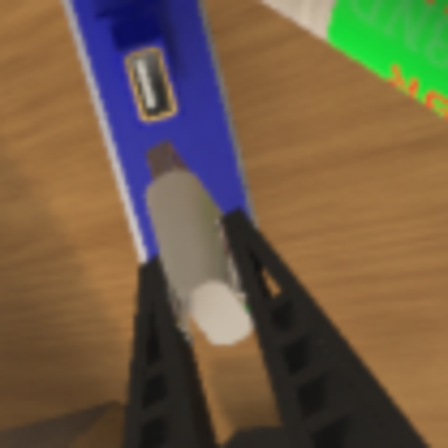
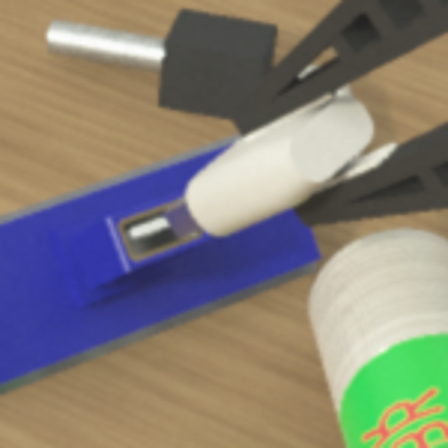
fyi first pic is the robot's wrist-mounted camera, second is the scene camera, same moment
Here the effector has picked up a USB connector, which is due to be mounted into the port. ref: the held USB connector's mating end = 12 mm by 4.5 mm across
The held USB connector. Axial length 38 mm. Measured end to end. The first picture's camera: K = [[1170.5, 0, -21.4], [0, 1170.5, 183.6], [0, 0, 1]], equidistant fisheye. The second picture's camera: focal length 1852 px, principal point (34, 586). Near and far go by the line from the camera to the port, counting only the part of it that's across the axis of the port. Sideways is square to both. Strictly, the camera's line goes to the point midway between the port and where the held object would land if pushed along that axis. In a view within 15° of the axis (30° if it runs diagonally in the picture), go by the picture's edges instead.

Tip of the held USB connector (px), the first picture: (173, 168)
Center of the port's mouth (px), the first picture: (150, 84)
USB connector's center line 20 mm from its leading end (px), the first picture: (195, 238)
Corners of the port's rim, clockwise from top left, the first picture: (128, 58), (156, 50), (172, 111), (145, 118)
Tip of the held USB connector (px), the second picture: (199, 202)
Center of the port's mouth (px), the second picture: (160, 229)
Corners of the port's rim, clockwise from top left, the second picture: (121, 225), (187, 201), (199, 233), (133, 257)
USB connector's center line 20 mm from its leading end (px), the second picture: (263, 171)
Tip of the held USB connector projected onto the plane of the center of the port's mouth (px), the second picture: (128, 238)
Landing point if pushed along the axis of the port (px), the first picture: (156, 114)
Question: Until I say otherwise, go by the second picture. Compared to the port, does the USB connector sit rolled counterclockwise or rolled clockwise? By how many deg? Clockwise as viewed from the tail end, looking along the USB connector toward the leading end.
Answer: 18° counterclockwise
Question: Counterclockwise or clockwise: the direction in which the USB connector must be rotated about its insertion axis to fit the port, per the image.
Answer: clockwise
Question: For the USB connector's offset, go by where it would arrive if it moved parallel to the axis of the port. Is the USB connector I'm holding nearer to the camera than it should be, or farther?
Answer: It's nearer than it should be.
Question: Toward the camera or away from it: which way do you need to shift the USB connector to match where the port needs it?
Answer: Away
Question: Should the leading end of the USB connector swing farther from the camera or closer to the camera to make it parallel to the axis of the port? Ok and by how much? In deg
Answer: 6° closer
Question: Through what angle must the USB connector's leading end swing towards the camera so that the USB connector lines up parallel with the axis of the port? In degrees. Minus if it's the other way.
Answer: 6
